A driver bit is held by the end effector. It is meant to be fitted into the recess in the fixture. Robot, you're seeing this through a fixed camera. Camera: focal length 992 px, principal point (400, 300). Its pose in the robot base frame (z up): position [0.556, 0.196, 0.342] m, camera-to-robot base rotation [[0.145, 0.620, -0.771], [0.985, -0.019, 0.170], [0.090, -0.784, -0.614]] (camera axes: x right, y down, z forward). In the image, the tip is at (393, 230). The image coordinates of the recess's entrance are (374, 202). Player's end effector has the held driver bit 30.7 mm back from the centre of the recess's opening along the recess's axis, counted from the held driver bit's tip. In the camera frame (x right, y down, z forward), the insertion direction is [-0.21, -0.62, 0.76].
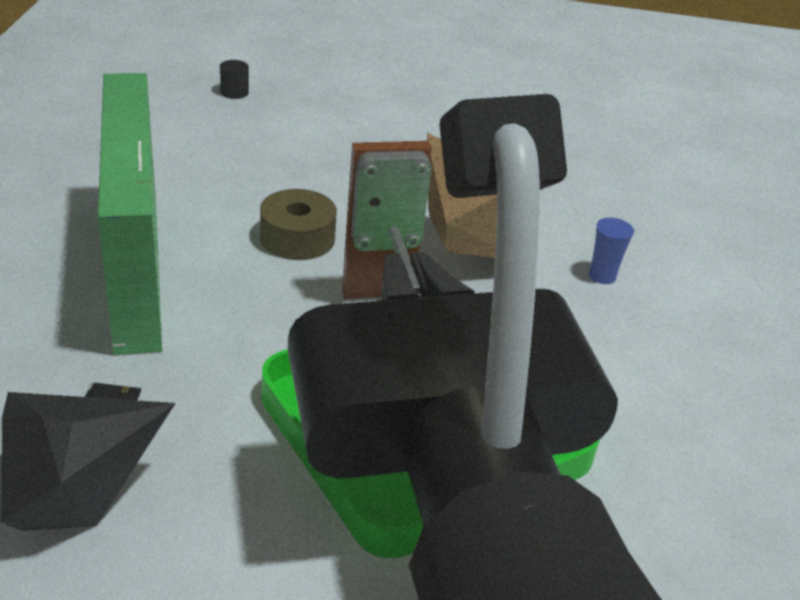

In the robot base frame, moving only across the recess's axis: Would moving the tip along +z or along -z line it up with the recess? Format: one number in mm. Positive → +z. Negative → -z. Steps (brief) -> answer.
Move right ≈ -4.0 mm, along [-0.06, 0.93, 0.36]
Move to the far side ≈ 2.1 mm, along [-0.02, 0.36, -0.93]
z: -4.0 × 0.36 + 2.1 × -0.93 = -3.4 mm
=> -3.4

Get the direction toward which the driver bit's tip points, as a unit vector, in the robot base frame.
[-1.00, -0.07, 0.00]

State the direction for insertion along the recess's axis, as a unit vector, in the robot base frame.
[-1.00, -0.07, 0.00]

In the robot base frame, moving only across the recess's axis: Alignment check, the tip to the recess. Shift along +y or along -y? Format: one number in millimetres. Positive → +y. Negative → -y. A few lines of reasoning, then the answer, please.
Move right ≈ -4.0 mm, along [-0.06, 0.93, 0.36]
Move to the far side ≈ 2.1 mm, along [-0.02, 0.36, -0.93]
y: -4.0 × 0.93 + 2.1 × 0.36 = -3.0 mm
=> -3.0

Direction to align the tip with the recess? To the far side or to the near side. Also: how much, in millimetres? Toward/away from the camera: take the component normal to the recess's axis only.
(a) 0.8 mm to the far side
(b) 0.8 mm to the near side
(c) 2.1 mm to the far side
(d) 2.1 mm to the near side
c
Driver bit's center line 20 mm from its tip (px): (402, 254)
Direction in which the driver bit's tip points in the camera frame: [-0.21, -0.62, 0.76]
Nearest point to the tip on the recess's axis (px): (386, 236)
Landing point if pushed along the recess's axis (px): (381, 196)
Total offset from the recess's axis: 4.5 mm
